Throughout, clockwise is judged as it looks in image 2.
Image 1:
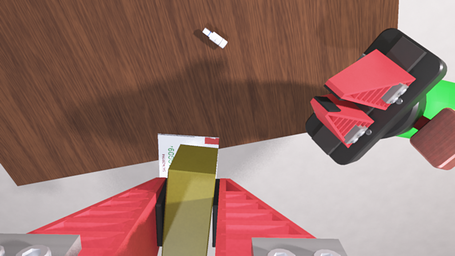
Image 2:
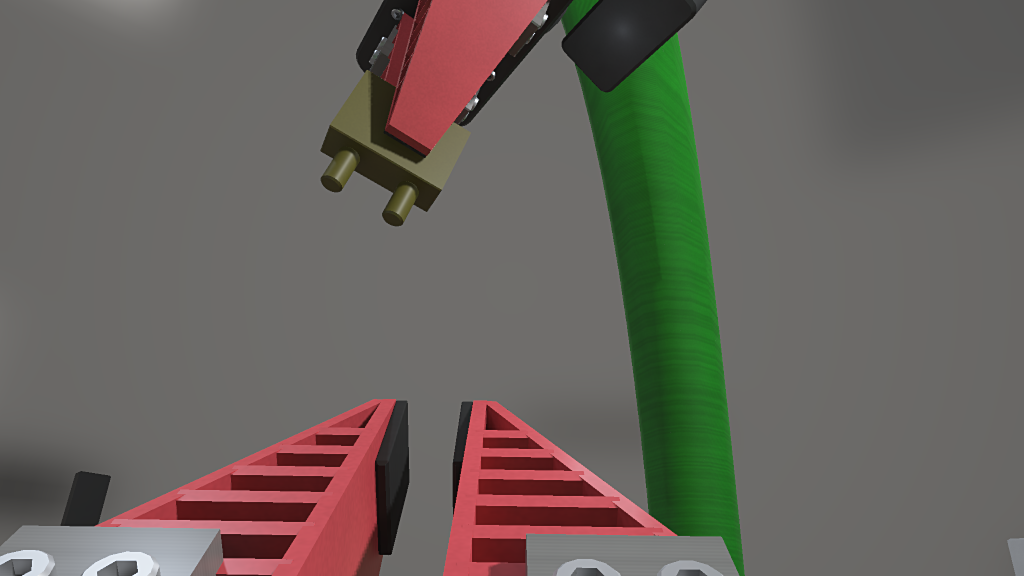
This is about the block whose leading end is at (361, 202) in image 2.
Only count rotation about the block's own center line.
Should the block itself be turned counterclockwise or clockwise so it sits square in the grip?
Clockwise

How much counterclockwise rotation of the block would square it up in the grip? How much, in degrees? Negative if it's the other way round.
-5

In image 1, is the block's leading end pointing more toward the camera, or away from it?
Away
